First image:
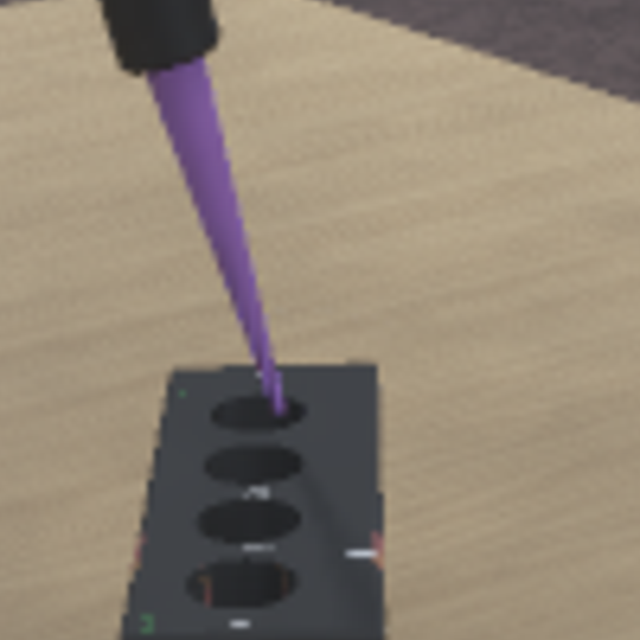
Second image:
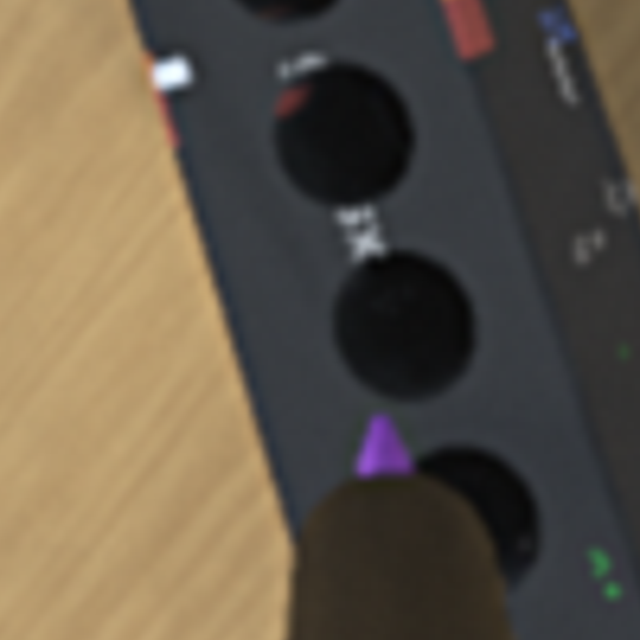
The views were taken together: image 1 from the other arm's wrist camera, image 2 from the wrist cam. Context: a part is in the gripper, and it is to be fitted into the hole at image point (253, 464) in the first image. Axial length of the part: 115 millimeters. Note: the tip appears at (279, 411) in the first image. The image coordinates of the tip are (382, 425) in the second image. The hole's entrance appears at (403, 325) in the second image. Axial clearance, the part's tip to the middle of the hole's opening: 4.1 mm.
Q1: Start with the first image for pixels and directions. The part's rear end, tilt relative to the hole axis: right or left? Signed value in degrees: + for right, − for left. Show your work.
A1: Tip at (279, 411)
30 mm back along its center line: (209, 181)
If it were straight, that would be at (269, 175)
The difference has a component of 59.8 px left
At about 8.48 px/mm, that's 59.8 / 8.48 = 7.1 mm
Its rear end leans asin(7.1 / 30) = 14° that way, so its tip points right
Answer: -14
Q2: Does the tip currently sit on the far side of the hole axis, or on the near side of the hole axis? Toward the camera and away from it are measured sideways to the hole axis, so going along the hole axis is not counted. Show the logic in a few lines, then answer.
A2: The first image: tip at (279, 411), hole at (253, 464)
The second image: tip at (382, 425), hole at (403, 325)
Let g be the gap along the axis, d the offset away from the first image's camera, and s the offset to the right in the first image
s ≈ 3.4 mm
In the first image it looks 6.3 mm out along the axis: 0.91 g + 0.4 d = 6.3
In the second image it looks 4.8 mm across the axis (down is positive): 0.95 d - 0.32 s = 4.8
Solving: g = 4.2 mm, d = 6.2 mm
Answer: far side
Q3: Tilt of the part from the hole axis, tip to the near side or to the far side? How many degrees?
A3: near side, 4°
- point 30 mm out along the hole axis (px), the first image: (242, 227)
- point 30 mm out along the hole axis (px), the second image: (310, 402)
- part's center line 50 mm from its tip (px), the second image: (394, 595)
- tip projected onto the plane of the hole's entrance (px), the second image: (393, 414)
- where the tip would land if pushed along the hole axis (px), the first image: (281, 442)
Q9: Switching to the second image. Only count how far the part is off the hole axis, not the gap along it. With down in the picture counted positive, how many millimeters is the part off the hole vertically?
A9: 7.1 mm
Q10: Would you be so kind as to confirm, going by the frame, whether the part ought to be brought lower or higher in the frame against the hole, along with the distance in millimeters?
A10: Higher, 7.1 mm
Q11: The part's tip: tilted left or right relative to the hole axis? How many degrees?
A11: left, 14°
